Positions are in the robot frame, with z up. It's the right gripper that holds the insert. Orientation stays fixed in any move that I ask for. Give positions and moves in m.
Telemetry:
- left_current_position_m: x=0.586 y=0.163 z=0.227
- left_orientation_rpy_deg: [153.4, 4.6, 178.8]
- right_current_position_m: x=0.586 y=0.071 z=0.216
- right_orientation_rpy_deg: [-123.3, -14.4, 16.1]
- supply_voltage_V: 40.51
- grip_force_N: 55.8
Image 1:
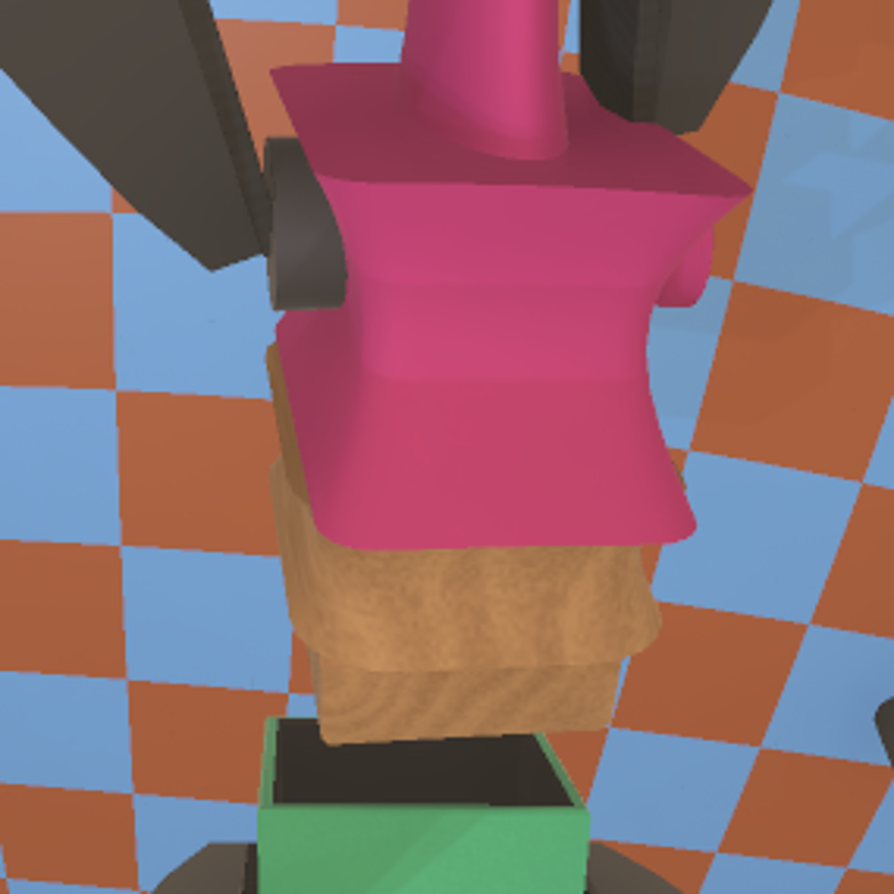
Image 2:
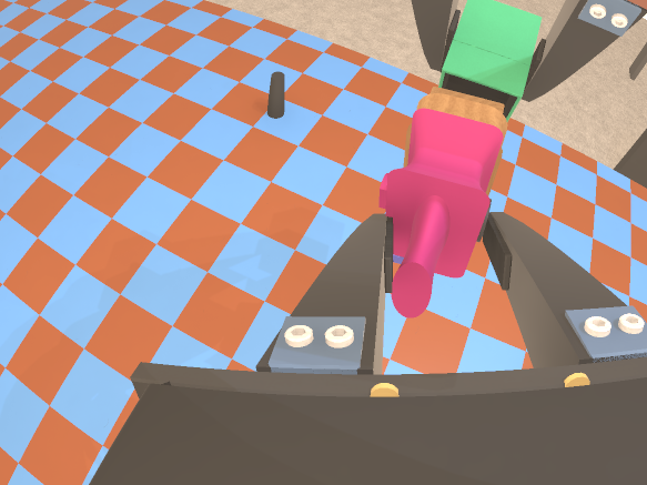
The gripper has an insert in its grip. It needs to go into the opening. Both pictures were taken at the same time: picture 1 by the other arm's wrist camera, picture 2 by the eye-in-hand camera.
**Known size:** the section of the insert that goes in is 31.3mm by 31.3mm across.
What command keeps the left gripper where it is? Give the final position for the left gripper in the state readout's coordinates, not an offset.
x=0.586 y=0.163 z=0.227
